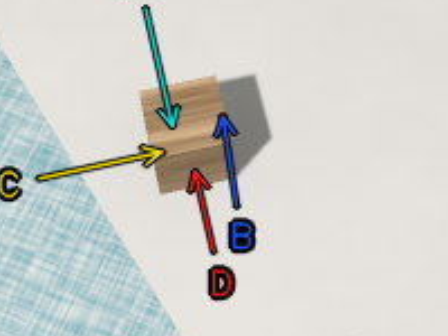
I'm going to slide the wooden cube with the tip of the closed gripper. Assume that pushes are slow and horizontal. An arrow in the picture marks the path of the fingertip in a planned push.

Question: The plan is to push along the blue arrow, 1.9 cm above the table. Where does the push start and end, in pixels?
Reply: From (236, 206) to (222, 116)

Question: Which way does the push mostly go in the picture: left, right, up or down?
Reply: up

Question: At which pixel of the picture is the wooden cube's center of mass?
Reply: (187, 135)

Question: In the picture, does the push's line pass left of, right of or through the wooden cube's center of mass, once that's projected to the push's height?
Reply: Right of it

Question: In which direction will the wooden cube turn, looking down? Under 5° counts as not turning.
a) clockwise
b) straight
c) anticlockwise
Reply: c
